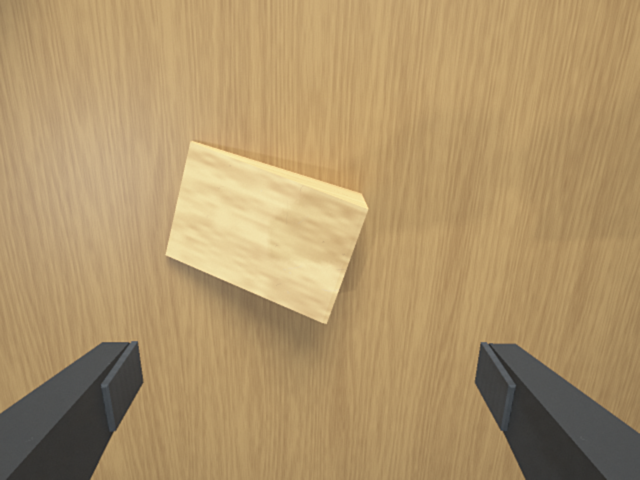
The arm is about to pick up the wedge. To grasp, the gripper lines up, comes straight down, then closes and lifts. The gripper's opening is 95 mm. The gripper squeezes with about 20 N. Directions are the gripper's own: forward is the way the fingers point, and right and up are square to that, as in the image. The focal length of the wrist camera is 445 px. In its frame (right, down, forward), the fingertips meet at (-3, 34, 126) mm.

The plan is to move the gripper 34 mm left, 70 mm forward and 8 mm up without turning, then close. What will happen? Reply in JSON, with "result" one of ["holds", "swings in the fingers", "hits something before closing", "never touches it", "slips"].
{"result": "hits something before closing"}

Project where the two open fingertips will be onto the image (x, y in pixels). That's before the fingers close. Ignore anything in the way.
(117, 247) and (341, 249)

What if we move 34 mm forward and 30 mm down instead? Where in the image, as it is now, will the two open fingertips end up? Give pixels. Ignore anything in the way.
(183, 375) and (435, 376)

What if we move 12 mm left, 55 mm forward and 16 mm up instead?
(155, 241) and (401, 243)

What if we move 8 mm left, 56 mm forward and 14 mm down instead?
(176, 310) and (406, 311)
